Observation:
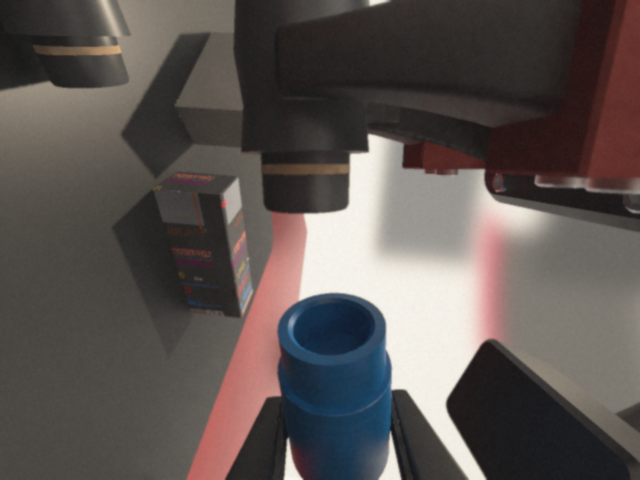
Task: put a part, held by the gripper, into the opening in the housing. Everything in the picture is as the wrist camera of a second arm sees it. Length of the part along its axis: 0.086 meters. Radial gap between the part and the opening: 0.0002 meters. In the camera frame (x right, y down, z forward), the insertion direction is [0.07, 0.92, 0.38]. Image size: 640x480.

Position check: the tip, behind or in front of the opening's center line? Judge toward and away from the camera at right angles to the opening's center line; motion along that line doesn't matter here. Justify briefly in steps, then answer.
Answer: Tip at (306, 207), opening at (331, 322)
Gap along the axis ≈ 26.1 mm
Pushed straight in, it lands at (316, 311)
Its miss has a component of 12.5 px away from the viewer
Scale that way ≈ 2.7 px/mm
Offset = 12.5 / 2.7 = 4.6 mm
=> behind
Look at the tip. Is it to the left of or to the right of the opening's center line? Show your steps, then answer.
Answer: Tip at (306, 207), opening at (331, 322)
Gap along the axis ≈ 26.1 mm
Pushed straight in, it lands at (316, 311)
Its miss has a component of 14.1 px to the left
Scale that way ≈ 4.26 px/mm
Offset = 14.1 / 4.26 = 3.3 mm
=> left
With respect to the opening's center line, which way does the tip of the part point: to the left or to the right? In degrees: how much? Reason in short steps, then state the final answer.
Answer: Tip at (306, 207)
30 mm back along its center line: (303, 41)
If it were straight, that would be at (290, 33)
The difference has a component of 12.0 px to the right
At about 5.78 px/mm, that's 12.0 / 5.78 = 2.1 mm
Its tail end leans asin(2.1 / 30) = 4° that way, so its tip points to the left
=> left, 4 degrees
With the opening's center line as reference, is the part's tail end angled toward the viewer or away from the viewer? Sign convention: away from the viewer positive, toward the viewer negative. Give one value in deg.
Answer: 8
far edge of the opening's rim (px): (328, 300)
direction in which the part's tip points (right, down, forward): [0.01, 0.97, 0.26]
